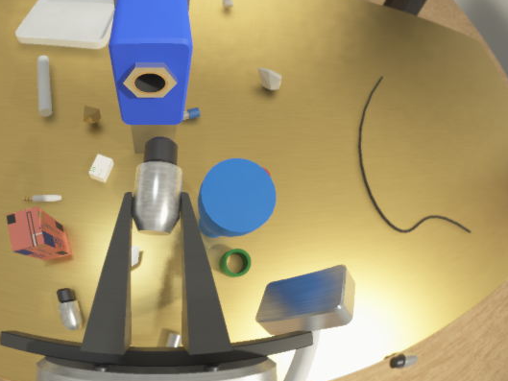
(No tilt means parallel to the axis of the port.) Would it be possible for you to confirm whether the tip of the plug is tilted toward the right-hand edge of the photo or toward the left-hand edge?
It is tilted toward the right-hand edge.
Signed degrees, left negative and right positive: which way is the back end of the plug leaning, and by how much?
-4.7°
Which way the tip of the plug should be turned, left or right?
It should be turned to the left.
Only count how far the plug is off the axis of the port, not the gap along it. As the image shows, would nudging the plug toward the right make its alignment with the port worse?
Yes
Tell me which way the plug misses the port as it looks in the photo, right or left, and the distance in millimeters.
Right, 5.7 millimeters
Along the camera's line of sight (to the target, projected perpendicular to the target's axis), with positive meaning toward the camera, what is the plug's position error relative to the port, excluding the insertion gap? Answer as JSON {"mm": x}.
{"mm": -4.4}
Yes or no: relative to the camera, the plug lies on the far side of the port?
Yes
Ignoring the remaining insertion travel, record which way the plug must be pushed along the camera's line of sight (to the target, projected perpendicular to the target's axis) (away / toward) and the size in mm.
Toward, 4.4 mm
